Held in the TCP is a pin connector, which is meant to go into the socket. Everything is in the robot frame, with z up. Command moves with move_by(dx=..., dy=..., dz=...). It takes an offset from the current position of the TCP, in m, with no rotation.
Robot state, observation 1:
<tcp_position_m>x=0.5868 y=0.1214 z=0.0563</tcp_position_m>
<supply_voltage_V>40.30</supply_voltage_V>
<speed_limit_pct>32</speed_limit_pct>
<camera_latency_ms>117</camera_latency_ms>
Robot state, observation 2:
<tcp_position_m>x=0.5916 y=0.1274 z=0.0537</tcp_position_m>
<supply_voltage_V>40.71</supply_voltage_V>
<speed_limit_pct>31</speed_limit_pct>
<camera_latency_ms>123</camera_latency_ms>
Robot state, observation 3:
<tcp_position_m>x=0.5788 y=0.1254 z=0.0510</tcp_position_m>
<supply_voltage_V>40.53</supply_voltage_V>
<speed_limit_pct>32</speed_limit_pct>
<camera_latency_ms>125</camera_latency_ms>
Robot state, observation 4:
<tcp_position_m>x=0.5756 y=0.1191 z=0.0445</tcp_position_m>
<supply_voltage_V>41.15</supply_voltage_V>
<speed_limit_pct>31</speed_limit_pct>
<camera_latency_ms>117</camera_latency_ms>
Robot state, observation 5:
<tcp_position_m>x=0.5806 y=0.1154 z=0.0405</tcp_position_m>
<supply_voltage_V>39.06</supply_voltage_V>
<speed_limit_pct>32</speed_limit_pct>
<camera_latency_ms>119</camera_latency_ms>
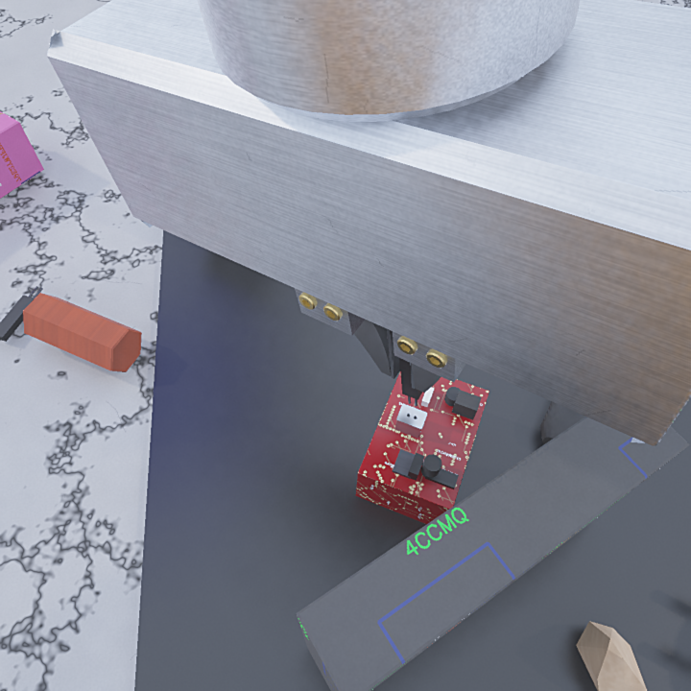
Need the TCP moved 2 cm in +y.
move_by(dx=0.0000, dy=0.0200, dz=0.0000)
